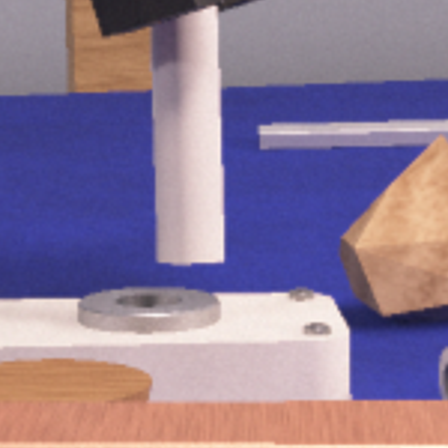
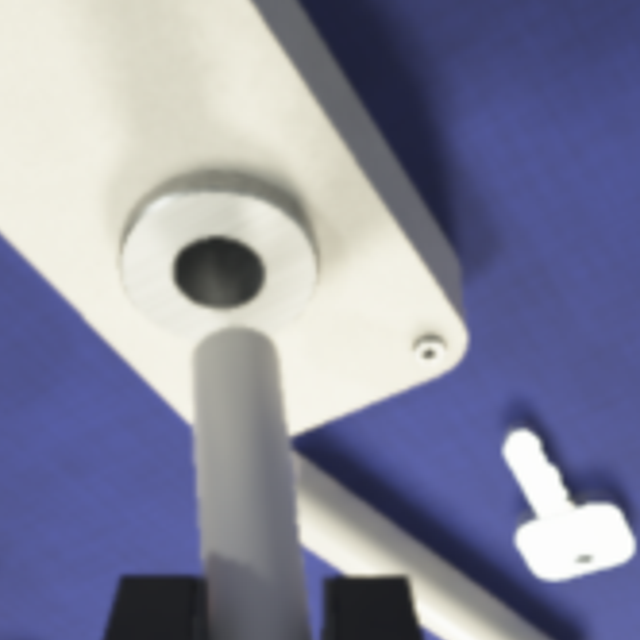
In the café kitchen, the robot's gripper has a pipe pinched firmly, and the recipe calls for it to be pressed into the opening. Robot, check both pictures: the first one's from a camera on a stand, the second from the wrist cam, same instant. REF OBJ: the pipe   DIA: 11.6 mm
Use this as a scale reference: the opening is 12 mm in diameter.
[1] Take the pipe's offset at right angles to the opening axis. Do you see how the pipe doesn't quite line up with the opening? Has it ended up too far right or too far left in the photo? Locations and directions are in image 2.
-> It's ended up too far right.
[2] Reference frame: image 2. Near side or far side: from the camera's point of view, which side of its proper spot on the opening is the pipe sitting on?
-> Far side
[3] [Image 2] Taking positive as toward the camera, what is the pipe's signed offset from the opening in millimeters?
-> -7.5 mm
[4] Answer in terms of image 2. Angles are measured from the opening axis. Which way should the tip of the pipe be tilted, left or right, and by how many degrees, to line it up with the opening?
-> Right, 5 degrees
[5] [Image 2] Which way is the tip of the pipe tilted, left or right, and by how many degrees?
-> Left, 5 degrees
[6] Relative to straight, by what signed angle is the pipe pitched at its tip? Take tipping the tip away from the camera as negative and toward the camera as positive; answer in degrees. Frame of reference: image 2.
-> -3°
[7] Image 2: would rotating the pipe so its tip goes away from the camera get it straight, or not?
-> no
